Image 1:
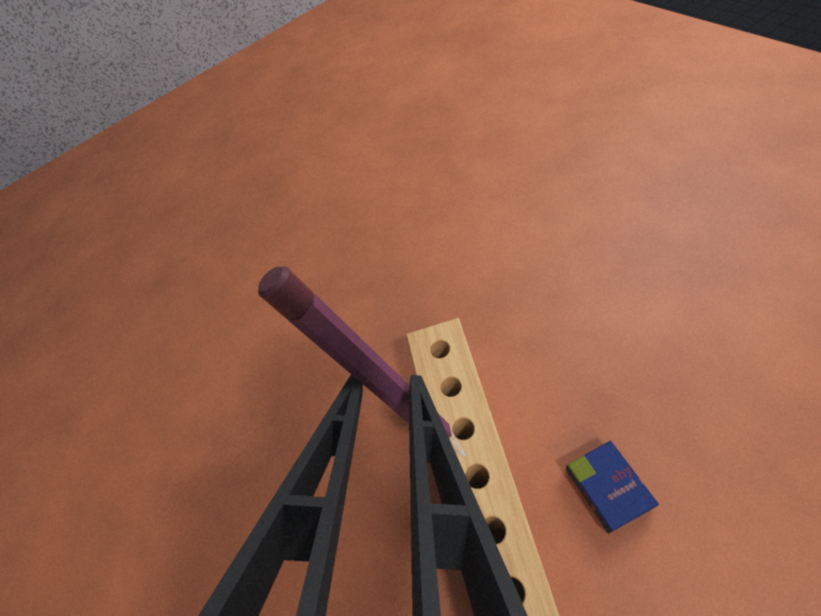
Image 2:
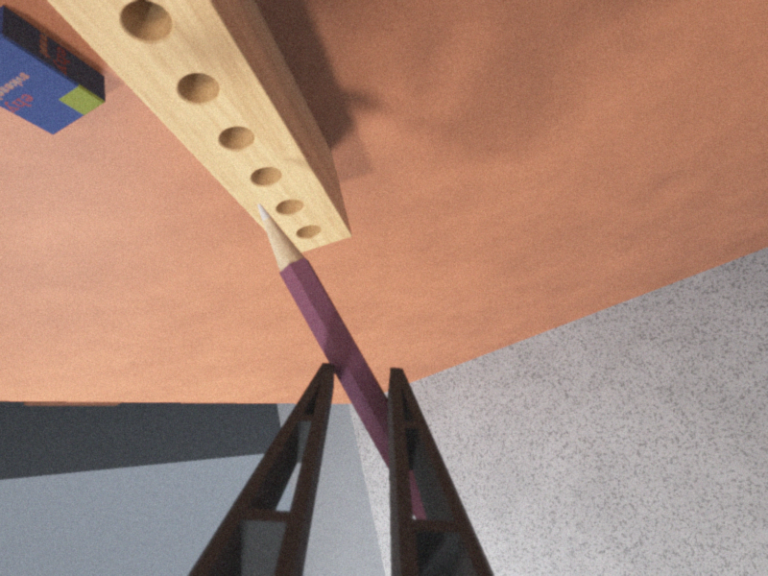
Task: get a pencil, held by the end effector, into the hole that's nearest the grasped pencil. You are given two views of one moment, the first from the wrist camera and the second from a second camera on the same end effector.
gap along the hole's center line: 20 mm
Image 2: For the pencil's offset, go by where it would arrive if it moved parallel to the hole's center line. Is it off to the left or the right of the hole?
right
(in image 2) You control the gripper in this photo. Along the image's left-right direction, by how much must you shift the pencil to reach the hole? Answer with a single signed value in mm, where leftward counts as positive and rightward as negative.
+3 mm
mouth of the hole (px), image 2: (237, 139)
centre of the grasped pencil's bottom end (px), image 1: (464, 455)
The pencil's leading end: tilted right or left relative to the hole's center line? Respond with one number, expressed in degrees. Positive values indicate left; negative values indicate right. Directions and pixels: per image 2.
18
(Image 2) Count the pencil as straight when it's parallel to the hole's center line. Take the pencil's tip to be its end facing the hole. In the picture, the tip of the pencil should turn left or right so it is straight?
right
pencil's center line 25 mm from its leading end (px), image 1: (434, 427)
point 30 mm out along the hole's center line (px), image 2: (252, 231)
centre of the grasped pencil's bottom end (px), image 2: (259, 204)
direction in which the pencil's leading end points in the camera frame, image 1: [0.50, 0.59, 0.64]
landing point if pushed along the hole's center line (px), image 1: (470, 467)
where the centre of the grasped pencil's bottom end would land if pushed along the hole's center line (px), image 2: (248, 145)
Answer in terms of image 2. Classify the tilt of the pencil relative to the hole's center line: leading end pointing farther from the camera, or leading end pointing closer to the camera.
closer
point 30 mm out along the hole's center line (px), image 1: (468, 458)
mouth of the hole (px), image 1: (476, 476)
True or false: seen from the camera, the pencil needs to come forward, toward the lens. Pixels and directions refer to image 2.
True
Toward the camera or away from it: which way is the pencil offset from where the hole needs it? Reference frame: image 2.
Away
